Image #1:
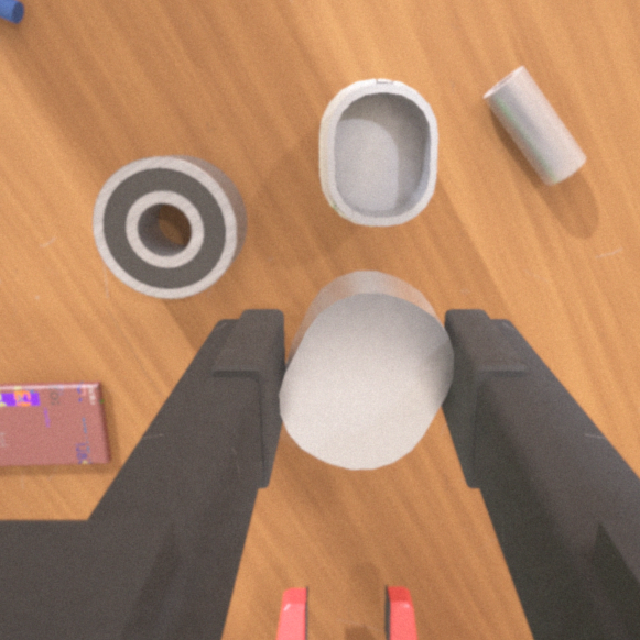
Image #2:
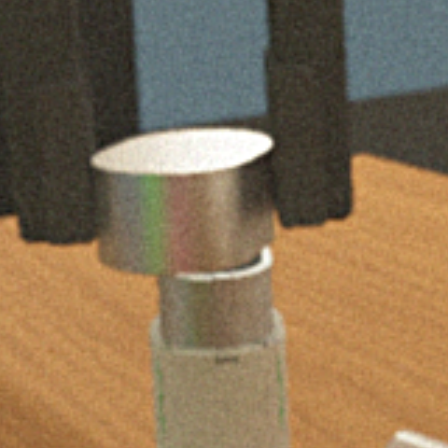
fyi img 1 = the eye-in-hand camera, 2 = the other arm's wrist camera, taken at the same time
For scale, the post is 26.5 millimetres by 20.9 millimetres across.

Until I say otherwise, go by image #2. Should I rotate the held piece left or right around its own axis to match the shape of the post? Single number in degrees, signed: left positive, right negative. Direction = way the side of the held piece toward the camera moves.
-26.0
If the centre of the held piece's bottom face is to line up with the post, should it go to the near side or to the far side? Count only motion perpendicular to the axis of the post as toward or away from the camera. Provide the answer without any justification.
far side
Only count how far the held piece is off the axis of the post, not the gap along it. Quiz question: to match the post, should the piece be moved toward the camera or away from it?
Away from it
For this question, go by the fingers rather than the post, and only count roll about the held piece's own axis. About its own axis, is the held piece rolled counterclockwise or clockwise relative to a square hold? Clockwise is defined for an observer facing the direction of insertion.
clockwise
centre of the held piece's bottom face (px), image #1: (362,350)
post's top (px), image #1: (382,157)
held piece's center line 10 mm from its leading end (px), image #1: (364,370)
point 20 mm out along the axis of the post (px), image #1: (392,160)
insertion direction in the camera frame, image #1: [-0.02, -0.26, 0.97]
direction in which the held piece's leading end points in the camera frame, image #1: [-0.02, -0.26, 0.97]
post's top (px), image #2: (213,256)
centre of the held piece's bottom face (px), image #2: (188,248)
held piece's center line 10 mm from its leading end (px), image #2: (184,187)
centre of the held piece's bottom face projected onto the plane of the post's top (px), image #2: (192,318)
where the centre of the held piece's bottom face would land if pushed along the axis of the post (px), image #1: (359,330)
